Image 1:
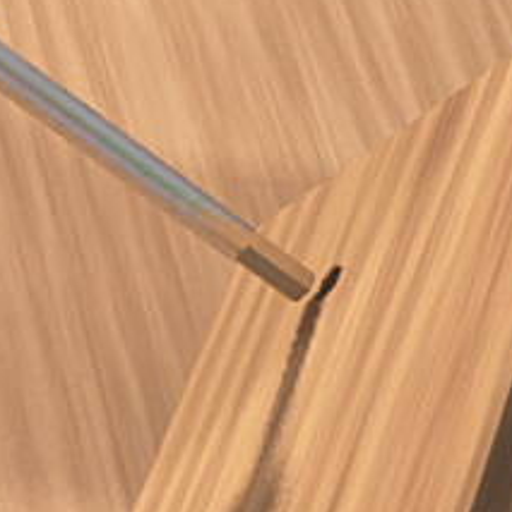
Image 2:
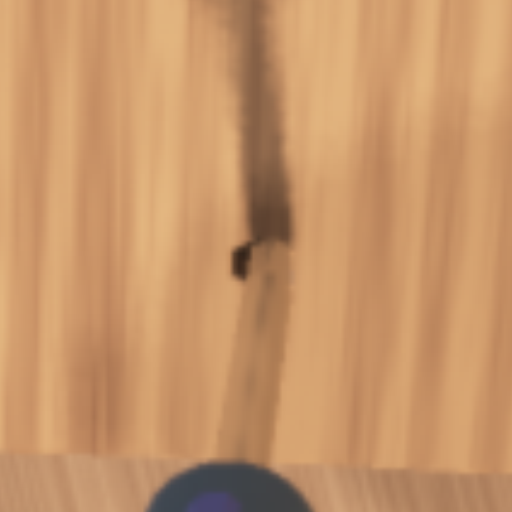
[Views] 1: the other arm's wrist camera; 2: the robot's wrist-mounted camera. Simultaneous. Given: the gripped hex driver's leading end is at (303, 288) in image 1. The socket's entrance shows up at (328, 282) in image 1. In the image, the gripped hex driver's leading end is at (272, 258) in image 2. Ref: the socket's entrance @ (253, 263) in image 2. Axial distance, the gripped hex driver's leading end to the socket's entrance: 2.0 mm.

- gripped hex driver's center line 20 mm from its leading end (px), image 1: (177, 196)
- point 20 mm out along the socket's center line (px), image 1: (196, 194)
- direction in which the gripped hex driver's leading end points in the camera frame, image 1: [0.79, 0.54, 0.29]
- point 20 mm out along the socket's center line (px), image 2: (253, 337)
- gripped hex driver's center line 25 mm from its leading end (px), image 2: (258, 355)
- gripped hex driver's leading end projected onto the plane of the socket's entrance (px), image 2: (272, 251)
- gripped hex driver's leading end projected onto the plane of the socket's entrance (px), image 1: (315, 296)
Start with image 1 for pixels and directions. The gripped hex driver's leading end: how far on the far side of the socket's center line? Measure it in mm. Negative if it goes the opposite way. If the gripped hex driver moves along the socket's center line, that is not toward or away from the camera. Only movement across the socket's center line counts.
0.7
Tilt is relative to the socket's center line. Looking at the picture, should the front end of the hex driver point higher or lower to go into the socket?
higher
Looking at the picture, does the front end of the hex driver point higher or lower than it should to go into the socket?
lower
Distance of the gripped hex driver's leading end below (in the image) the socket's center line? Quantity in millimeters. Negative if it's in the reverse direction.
2.3
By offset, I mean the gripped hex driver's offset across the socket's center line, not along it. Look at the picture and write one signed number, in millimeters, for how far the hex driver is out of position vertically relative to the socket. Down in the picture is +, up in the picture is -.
+2.3 mm
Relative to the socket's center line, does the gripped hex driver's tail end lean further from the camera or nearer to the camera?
nearer
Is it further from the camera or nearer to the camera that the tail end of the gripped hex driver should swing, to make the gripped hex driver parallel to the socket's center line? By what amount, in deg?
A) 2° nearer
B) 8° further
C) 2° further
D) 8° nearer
C
